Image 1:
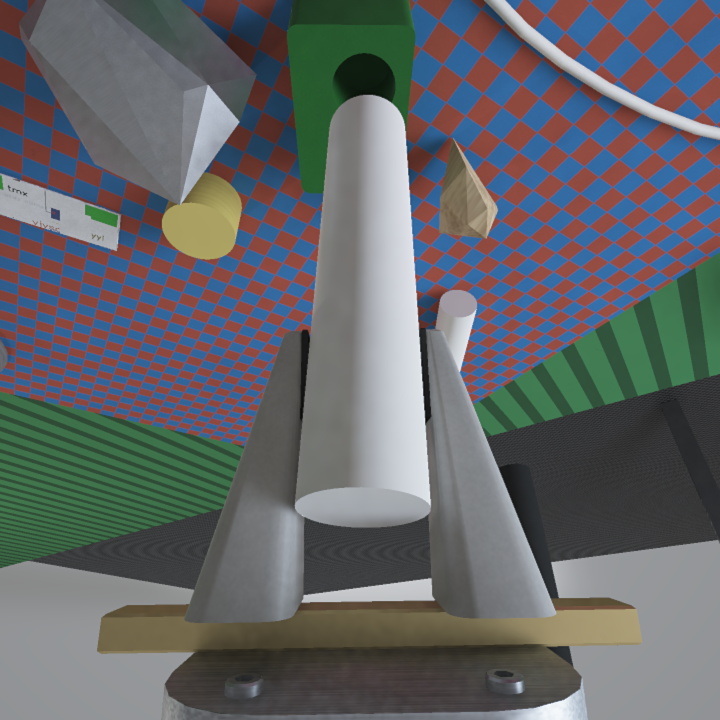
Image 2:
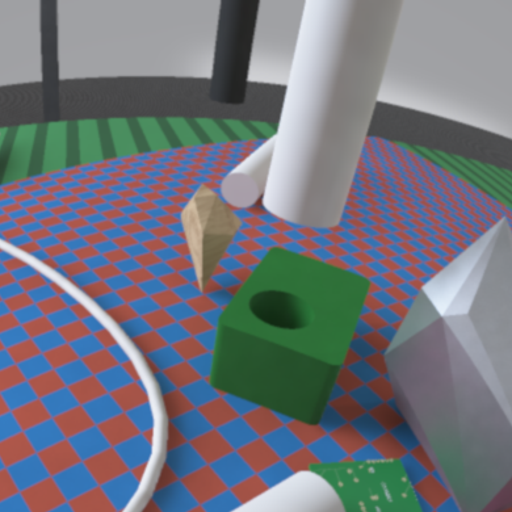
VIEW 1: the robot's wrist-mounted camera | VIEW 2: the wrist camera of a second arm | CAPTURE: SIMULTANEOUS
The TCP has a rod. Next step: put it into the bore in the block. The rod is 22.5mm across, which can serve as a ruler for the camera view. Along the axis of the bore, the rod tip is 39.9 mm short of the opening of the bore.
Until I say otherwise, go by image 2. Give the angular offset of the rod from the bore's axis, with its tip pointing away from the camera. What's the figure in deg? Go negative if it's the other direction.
-1
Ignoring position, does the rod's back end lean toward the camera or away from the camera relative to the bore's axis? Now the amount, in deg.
1° away
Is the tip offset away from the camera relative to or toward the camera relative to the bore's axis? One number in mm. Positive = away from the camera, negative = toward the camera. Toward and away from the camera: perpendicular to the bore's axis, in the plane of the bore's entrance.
-5.7
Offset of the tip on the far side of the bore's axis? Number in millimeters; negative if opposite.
-5.7
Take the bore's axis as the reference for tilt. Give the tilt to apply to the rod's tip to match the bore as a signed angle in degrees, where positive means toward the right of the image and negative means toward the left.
+2°
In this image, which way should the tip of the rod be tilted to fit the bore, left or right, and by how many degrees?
Right, 2 degrees
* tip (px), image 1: (367, 133)
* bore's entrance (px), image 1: (363, 88)
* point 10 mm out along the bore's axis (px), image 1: (364, 102)
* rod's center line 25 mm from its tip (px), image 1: (366, 186)
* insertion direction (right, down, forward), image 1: [-0.01, -0.82, 0.57]
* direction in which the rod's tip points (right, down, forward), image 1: [0.02, -0.83, 0.56]
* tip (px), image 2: (301, 209)
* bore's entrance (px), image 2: (281, 308)
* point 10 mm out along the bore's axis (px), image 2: (287, 284)
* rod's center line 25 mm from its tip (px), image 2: (322, 130)
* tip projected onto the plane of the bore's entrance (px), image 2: (276, 317)
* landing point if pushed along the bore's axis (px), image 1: (364, 70)
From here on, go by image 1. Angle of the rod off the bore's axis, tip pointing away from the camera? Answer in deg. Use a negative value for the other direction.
-1
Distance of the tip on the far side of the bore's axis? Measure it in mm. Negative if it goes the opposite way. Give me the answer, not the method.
-5.7
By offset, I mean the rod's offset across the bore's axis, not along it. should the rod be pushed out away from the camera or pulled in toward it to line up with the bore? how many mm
pushed out away from the camera, 5.7 mm
